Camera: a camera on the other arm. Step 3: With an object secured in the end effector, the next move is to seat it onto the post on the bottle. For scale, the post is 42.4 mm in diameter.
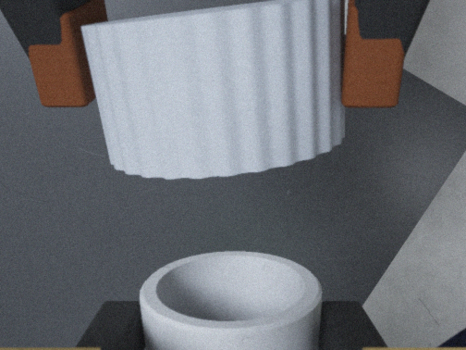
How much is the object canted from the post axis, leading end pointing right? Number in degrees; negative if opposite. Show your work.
Leading end at (226, 144)
20 mm back along its center line: (214, 32)
If it were straight, that would be at (223, 32)
The difference has a component of 8.8 px left
At about 5.4 px/mm, that's 8.8 / 5.4 = 1.6 mm
Its rear end leans asin(1.6 / 20) = 5° that way, so its leading end points right
Final answer: 5
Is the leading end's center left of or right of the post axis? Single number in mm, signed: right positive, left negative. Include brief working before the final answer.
Leading end at (226, 144), post at (230, 284)
Gap along the axis ≈ 31.7 mm
Pushed straight on, it lands at (230, 284)
Its miss has a component of 0.2 px left
Scale that way ≈ 4.29 px/mm
Offset = 0.2 / 4.29 = 0.0 mm
Final answer: 0.0
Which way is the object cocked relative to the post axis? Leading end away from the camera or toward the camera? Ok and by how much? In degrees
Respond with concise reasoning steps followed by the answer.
If it were straight, the object would be seen about 78° from end-on
It's seen about 78° from end-on
Its rear end leans 78 - 78 = 0°
Final answer: 0 degrees
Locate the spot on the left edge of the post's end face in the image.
(143, 287)
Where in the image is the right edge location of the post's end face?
(317, 282)
